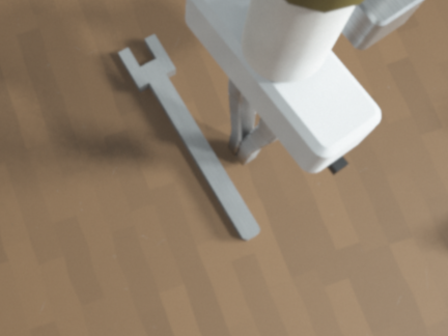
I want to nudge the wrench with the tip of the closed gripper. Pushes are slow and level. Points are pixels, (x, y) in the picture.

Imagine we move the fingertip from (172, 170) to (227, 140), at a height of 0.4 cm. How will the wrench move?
It slides, and turns counterclockwise by about 25° (seen from above).
